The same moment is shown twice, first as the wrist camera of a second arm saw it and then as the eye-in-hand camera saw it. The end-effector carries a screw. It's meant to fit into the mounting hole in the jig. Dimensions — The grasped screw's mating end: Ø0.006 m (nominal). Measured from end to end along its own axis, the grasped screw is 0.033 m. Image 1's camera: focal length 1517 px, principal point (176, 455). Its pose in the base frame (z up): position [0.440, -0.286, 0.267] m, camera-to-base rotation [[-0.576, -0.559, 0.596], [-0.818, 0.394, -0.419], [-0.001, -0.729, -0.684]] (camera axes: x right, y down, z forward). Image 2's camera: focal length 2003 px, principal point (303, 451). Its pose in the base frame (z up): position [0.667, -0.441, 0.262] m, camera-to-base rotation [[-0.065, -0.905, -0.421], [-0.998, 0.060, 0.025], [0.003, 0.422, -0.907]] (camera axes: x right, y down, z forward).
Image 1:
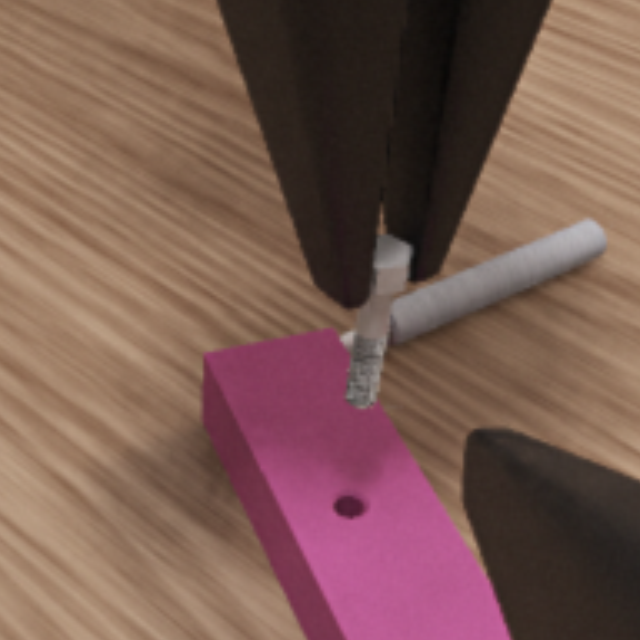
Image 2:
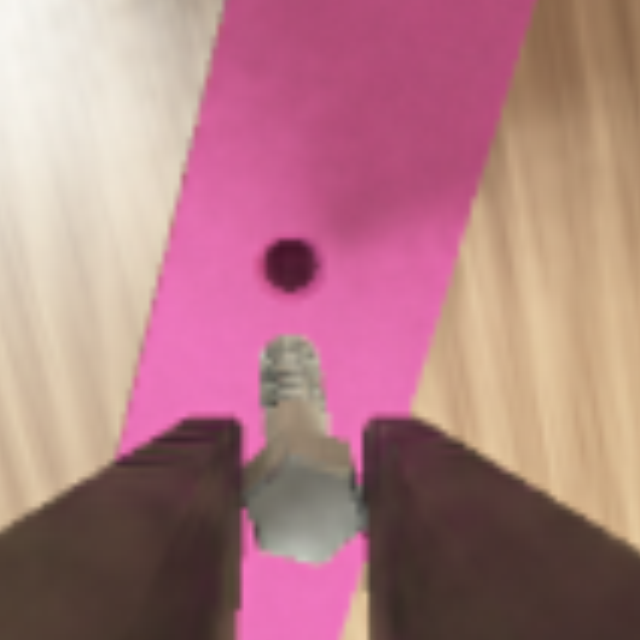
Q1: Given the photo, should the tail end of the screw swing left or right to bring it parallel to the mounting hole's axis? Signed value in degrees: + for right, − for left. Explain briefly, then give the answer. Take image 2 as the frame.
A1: Tip at (288, 361)
30 mm back along its center line: (304, 497)
If it were straight, that would be at (287, 497)
The difference has a component of 17.1 px right
At about 12.09 px/mm, that's 17.1 / 12.09 = 1.4 mm
Its tail end leans asin(1.4 / 30) = 3° that way, so its tip points left
Answer: -3
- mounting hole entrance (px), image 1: (349, 504)
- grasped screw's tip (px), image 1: (360, 398)
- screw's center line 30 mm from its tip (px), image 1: (381, 263)
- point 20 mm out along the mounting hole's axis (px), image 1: (357, 428)
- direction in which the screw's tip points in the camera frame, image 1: [-0.04, 0.74, 0.67]
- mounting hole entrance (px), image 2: (289, 268)
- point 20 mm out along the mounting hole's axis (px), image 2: (289, 335)
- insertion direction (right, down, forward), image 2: [0.00, -0.42, 0.91]
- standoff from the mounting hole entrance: 27.2 mm
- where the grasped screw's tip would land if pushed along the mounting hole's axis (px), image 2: (289, 266)
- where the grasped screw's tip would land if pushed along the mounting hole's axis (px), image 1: (349, 503)
